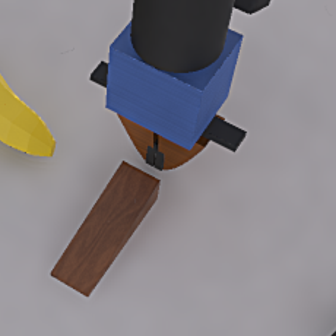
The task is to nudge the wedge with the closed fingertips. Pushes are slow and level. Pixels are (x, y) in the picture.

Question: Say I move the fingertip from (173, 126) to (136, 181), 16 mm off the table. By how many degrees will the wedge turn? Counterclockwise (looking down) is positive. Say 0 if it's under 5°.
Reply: 0
